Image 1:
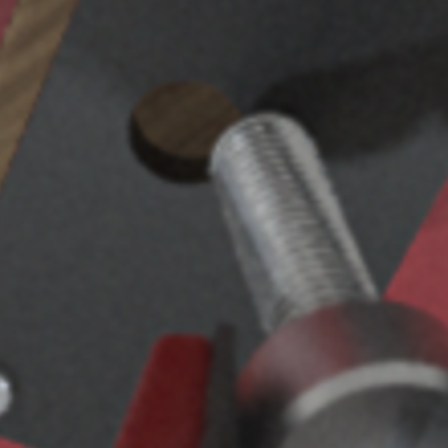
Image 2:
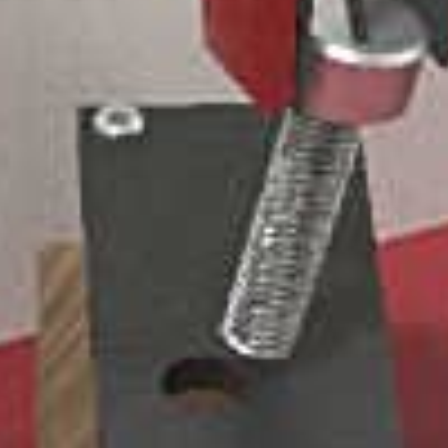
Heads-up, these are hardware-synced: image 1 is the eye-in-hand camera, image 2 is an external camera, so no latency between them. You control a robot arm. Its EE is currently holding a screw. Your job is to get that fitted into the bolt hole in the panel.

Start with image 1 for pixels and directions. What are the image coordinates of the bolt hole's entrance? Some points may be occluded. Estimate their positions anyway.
(186, 133)

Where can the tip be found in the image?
(262, 159)

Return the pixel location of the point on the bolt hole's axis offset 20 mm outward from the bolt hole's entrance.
(168, 239)

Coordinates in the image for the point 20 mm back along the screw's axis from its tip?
(303, 269)

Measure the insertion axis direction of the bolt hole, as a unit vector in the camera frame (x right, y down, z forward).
[0.00, -0.50, 0.86]

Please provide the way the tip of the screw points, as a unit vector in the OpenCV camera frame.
[-0.22, -0.50, 0.84]

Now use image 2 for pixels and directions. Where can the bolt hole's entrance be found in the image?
(204, 383)

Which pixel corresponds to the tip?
(257, 338)

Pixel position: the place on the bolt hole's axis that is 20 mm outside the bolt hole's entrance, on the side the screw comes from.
(211, 264)

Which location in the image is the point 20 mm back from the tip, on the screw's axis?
(296, 213)

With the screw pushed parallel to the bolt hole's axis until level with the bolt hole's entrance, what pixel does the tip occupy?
(255, 368)

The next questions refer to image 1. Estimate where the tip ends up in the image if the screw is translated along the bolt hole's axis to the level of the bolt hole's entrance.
(264, 134)

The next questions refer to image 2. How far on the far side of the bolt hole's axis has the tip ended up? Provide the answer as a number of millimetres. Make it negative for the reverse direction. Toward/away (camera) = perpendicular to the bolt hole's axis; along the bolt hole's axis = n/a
3.7

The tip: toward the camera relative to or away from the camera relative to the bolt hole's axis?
Away
